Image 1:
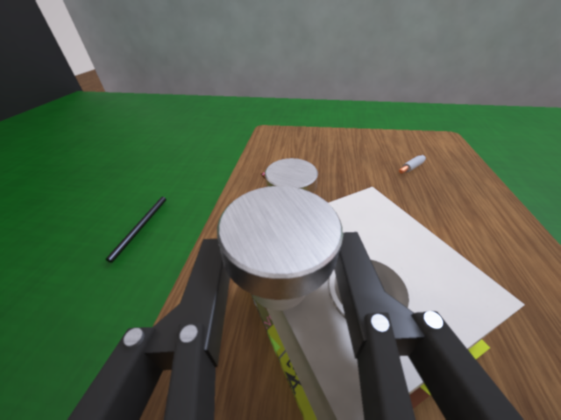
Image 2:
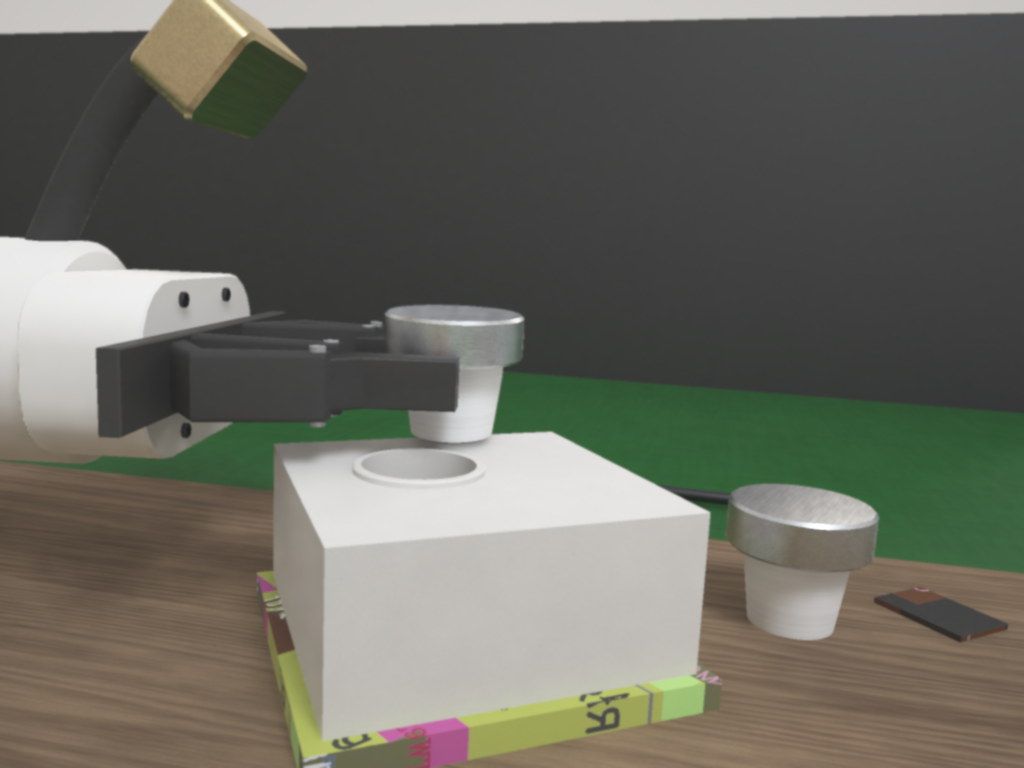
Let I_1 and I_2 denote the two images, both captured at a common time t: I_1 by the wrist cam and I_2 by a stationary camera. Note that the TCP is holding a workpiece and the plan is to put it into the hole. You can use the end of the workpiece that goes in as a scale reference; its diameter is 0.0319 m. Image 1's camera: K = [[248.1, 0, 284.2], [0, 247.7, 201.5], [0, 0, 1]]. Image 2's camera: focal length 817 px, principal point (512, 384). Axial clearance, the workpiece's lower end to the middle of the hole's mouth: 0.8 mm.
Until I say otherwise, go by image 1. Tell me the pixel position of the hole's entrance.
(370, 288)
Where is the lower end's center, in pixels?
(279, 282)
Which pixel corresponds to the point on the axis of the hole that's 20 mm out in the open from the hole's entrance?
(380, 261)
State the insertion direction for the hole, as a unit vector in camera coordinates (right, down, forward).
[0.02, 0.76, 0.65]
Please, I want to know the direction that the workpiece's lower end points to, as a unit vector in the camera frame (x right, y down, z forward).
[-0.02, 0.76, 0.65]
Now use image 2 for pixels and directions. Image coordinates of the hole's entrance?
(419, 463)
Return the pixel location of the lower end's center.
(451, 431)
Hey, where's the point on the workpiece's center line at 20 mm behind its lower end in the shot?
(453, 372)
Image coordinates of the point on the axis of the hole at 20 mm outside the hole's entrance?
(421, 393)
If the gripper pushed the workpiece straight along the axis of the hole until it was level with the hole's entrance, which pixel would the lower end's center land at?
(451, 433)
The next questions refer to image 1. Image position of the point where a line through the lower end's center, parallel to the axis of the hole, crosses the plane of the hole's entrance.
(279, 283)
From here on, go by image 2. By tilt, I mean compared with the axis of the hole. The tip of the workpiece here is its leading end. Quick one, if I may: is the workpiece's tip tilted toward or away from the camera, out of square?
Away
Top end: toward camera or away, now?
toward
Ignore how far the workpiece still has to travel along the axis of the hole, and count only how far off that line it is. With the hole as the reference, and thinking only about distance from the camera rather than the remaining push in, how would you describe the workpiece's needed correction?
Closer to the camera
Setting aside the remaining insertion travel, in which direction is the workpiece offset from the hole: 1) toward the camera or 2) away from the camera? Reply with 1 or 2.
2
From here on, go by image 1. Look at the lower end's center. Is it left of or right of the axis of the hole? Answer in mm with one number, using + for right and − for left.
-40.6
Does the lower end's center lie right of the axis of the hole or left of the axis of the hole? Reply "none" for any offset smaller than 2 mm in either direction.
Left
